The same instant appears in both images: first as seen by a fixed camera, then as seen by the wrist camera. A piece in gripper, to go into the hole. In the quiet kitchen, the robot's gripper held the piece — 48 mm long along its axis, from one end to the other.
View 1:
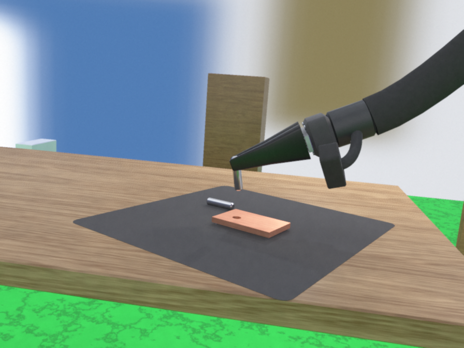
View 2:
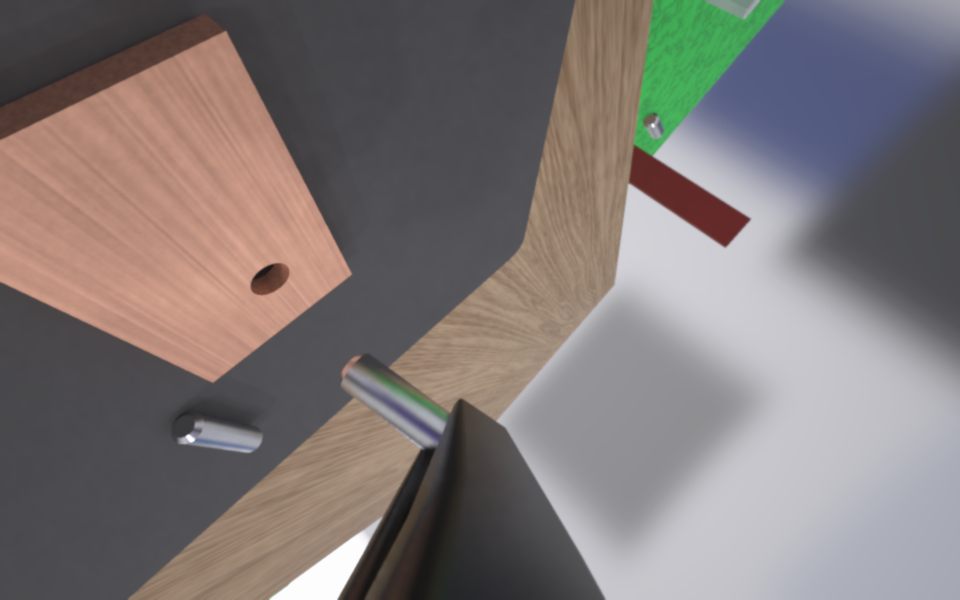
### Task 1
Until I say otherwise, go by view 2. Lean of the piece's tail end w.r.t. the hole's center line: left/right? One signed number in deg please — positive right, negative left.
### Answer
9.7
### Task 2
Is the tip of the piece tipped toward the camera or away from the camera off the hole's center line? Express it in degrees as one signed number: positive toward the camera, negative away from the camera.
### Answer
5.4
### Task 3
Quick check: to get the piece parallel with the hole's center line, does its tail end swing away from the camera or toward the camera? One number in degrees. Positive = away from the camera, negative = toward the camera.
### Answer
-5.4
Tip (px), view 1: (238, 190)
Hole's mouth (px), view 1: (236, 217)
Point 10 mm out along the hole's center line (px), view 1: (237, 210)
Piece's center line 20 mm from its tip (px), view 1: (237, 176)
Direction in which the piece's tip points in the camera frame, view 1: [0.10, 0.95, 0.28]
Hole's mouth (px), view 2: (270, 279)
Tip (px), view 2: (350, 366)
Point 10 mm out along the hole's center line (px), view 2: (289, 299)
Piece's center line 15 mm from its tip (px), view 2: (392, 397)
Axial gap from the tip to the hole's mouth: 0.0398 m
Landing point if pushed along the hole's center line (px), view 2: (269, 279)
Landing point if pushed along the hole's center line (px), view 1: (236, 217)
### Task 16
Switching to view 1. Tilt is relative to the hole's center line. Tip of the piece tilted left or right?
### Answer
Right
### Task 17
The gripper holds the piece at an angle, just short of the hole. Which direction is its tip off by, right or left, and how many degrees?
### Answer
Right, 9.7 degrees
